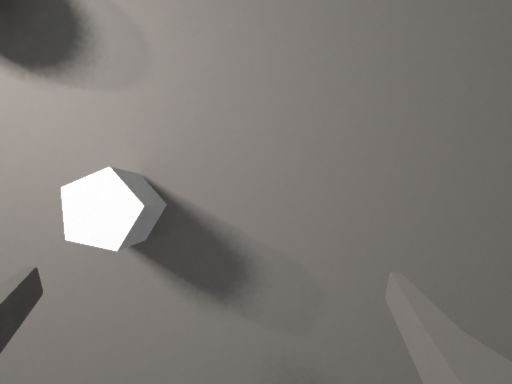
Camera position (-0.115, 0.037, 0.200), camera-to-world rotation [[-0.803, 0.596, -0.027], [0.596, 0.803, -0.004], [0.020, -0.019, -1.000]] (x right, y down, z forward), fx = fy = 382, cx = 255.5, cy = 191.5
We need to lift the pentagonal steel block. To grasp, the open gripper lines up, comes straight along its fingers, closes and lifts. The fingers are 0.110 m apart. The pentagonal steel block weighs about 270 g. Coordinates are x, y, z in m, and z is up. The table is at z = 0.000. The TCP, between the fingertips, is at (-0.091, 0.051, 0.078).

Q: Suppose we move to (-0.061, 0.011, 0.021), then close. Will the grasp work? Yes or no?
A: Yes

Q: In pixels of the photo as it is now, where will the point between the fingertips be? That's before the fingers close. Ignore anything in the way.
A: (122, 223)

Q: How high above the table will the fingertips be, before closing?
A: 0.021 m
